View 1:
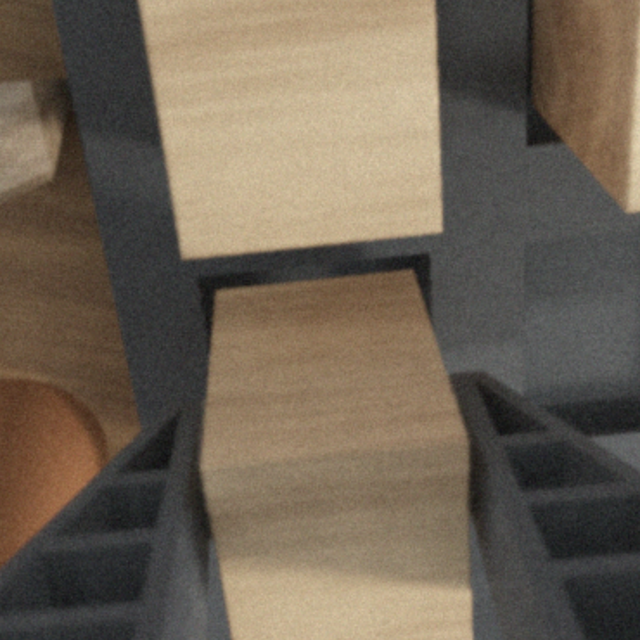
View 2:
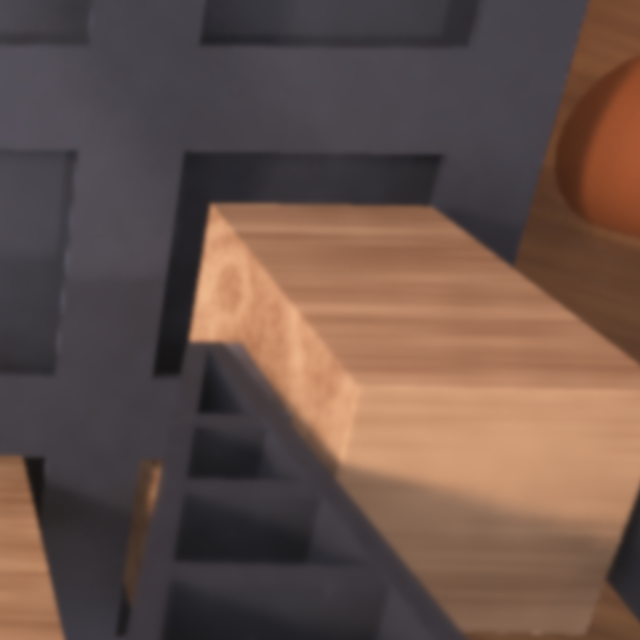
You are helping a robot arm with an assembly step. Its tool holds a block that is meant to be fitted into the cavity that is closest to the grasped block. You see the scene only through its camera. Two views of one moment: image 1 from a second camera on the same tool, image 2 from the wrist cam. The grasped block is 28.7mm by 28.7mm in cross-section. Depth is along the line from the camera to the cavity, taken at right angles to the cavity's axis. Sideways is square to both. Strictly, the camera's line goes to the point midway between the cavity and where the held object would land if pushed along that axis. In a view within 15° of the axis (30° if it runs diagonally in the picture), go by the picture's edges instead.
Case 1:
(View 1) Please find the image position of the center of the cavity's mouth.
x=323, y=369
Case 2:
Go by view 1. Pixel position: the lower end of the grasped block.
x=323, y=367
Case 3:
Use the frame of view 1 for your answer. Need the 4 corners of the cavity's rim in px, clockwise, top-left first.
x=196, y=276, x=430, y=252, x=437, y=452, x=228, y=474
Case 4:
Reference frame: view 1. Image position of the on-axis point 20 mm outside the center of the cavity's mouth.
x=330, y=433
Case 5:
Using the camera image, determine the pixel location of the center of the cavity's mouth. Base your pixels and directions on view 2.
x=292, y=272
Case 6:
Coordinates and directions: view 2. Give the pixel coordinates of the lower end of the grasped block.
x=300, y=302
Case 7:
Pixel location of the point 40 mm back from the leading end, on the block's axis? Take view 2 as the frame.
x=433, y=464
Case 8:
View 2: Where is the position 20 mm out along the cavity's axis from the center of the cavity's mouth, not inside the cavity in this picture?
x=348, y=336
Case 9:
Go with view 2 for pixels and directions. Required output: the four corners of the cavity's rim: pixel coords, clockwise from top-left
x=184, y=151, x=448, y=154, x=392, y=382, x=151, y=378
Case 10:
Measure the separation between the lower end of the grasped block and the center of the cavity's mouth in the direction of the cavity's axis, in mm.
4.5 mm
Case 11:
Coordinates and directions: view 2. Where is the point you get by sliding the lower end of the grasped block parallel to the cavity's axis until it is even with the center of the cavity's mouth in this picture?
x=289, y=288
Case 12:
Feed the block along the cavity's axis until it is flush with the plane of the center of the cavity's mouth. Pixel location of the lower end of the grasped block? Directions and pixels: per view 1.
x=321, y=354
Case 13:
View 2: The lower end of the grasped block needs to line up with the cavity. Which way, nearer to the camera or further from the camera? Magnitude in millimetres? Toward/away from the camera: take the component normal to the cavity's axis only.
Nearer, 1.9 mm
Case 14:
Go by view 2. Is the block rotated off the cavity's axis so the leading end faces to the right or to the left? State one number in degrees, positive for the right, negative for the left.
0
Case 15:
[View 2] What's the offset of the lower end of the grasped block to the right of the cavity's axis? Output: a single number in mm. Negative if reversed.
-1.7
